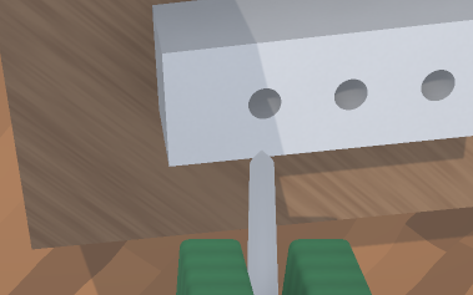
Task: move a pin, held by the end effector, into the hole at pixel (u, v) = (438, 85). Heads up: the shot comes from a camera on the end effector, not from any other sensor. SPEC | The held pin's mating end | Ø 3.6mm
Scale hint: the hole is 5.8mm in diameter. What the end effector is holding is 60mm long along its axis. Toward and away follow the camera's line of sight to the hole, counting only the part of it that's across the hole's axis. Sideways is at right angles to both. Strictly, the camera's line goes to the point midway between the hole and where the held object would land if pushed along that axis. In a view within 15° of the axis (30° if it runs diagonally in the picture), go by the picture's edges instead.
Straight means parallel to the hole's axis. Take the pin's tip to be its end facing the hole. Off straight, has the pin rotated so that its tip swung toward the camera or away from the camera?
Away from the camera
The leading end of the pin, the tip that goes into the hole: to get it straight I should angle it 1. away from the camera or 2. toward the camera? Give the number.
2
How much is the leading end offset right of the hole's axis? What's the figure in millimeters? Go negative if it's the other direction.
-28.6
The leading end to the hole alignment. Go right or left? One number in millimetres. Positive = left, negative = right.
-28.6
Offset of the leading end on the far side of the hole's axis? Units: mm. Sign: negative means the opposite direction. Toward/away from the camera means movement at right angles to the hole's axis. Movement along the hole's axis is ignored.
-20.3
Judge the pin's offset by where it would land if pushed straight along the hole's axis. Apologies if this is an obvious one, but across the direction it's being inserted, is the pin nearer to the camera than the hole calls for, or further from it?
nearer
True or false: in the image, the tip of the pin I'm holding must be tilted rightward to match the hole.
False
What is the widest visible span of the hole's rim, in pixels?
36 px
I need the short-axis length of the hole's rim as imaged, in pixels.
29 px
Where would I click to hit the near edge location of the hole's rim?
(431, 72)
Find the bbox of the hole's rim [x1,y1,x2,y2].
[421, 69, 455, 101]
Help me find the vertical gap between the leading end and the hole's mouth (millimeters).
26.9 mm
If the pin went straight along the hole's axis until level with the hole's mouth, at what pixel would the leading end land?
(237, 83)
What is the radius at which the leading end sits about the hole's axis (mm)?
35.0 mm
